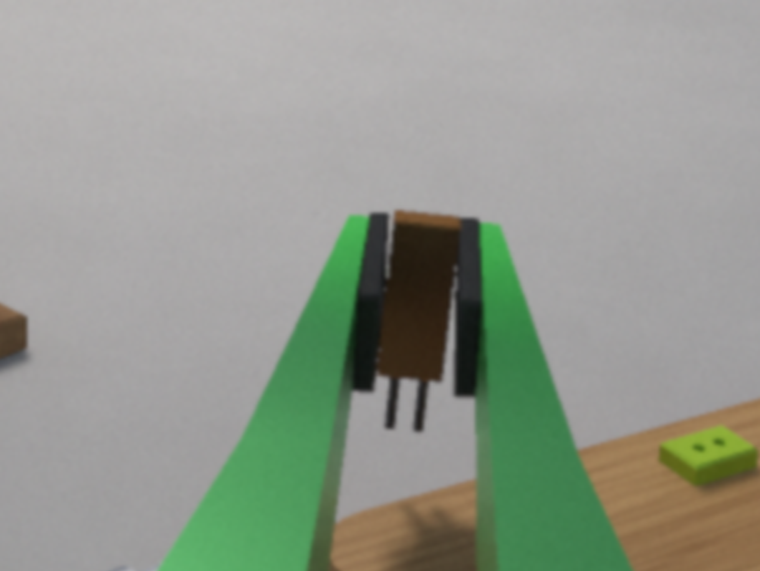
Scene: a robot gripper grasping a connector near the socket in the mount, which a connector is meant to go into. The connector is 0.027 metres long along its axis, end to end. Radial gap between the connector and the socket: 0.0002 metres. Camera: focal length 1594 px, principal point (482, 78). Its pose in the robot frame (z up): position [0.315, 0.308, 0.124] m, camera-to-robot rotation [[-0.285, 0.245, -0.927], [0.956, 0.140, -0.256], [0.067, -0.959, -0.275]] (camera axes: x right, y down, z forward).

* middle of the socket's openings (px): (709, 444)
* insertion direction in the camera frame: [-0.07, 0.96, 0.27]
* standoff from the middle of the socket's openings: 4.9 mm
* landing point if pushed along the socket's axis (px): (401, 464)
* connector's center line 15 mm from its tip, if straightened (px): (410, 316)
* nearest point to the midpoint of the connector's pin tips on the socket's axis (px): (713, 410)
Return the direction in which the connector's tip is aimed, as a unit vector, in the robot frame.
[0.05, -0.03, -1.00]
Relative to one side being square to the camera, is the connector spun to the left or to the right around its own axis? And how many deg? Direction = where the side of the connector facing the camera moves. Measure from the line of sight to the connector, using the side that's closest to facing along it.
Unclear from this view: probably between 15° left and 15° right. I'd look again from closer, or from another side.
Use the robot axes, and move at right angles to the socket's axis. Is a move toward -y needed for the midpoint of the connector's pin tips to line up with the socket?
no
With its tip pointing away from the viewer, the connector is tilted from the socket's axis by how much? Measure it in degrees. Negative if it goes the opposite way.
-2
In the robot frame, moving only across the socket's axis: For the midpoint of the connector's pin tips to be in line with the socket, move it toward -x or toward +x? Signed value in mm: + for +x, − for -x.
-20.7
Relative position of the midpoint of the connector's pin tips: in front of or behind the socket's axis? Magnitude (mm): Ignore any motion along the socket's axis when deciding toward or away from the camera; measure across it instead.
13.4 mm in front
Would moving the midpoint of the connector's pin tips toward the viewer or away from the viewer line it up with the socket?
away
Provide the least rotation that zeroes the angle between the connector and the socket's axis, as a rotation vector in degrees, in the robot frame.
[2, 3, 0]
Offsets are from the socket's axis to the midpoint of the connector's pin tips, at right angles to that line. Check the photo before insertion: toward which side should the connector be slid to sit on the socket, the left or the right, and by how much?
The right, 38.6 mm
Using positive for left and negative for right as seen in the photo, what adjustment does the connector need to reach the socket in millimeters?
-38.6 mm
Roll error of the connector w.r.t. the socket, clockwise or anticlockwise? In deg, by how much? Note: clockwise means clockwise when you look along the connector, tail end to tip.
Can't tell exactly from this view: somewhere between 43° clockwise and 13° clockwise. I'd look again from closer, or from another side.
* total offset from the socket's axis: 40.8 mm
